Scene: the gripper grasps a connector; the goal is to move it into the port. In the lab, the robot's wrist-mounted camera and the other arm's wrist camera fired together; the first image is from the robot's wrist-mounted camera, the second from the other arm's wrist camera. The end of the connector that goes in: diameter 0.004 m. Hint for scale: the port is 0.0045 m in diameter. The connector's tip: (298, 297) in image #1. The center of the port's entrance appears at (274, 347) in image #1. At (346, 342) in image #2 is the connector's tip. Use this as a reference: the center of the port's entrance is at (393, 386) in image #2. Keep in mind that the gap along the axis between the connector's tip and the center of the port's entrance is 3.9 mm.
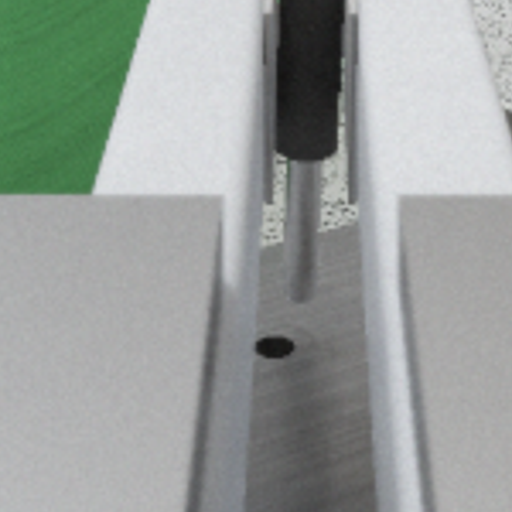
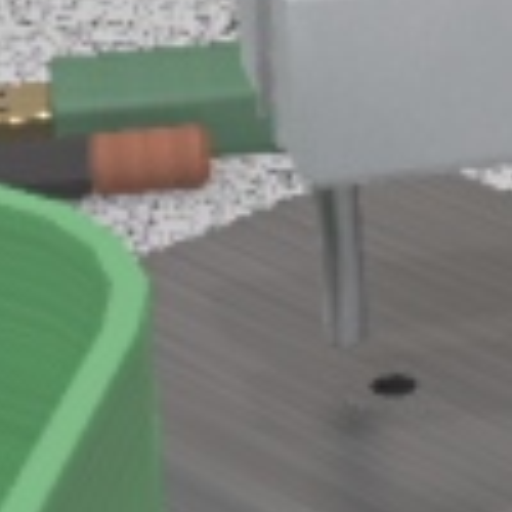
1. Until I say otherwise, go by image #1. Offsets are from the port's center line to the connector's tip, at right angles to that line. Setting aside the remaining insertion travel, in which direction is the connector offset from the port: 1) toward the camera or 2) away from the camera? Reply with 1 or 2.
2
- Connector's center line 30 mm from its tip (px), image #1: (310, 44)
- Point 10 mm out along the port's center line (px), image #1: (274, 264)
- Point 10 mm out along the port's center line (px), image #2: (388, 288)
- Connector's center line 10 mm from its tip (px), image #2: (340, 242)
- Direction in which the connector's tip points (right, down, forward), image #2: [0.06, 0.96, 0.28]
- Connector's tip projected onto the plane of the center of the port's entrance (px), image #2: (348, 379)
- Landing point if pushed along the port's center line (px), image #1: (298, 328)
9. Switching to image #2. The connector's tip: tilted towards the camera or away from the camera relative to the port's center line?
Towards
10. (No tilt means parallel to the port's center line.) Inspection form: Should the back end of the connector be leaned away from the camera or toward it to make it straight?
The back end should be leaned 2° toward the camera.
